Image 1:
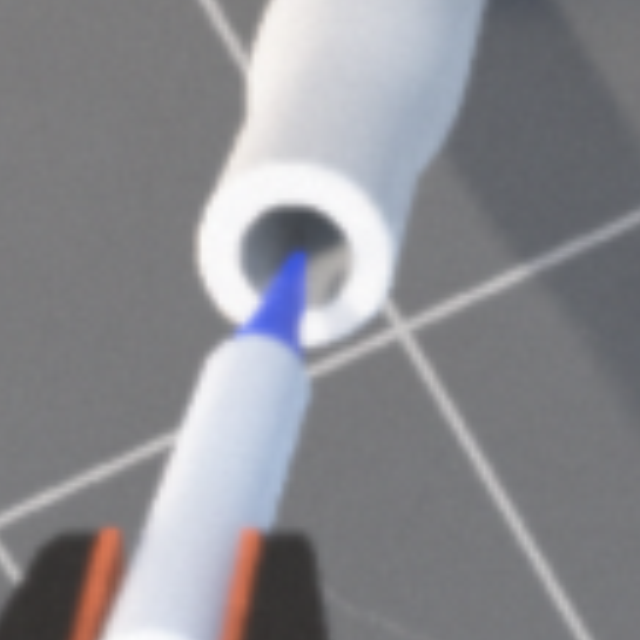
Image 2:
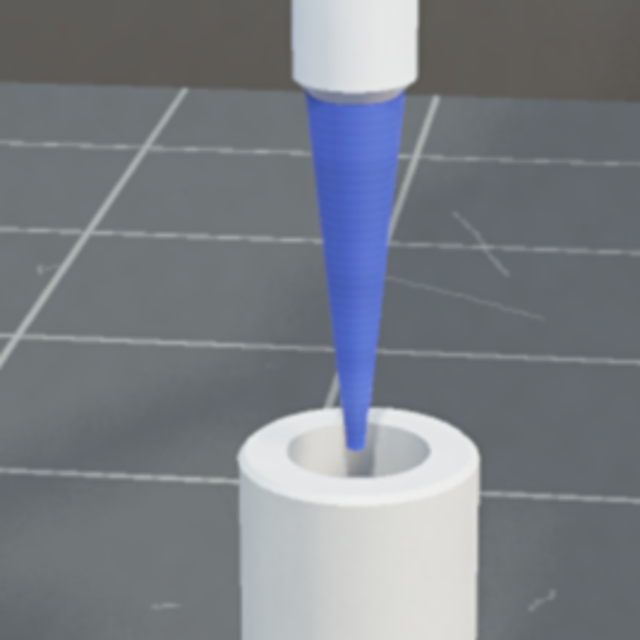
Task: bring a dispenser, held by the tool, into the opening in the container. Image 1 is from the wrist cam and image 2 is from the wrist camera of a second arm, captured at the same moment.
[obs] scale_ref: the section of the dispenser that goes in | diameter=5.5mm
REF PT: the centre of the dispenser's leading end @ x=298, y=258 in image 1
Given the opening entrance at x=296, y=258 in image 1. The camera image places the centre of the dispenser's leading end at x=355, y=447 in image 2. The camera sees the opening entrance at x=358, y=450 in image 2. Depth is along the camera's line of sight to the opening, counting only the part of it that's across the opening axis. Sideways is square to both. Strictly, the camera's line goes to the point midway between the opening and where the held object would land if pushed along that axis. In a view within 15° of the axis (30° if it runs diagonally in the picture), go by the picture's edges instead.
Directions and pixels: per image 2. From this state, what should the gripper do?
It's lined up and straight, so slide it straight in.
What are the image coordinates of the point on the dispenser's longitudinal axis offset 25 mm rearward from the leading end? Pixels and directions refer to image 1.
x=251, y=399
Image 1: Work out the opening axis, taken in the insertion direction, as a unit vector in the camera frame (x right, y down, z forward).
[0.00, -0.49, 0.87]
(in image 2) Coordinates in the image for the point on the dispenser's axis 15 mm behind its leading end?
x=354, y=203
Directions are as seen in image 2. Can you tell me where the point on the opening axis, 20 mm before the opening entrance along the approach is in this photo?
x=358, y=121
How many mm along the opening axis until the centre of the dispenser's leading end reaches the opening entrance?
0.2 mm
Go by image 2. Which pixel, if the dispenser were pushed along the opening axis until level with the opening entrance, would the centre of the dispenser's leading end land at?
x=355, y=449
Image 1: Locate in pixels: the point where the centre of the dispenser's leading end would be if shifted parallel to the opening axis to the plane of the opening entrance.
x=299, y=257
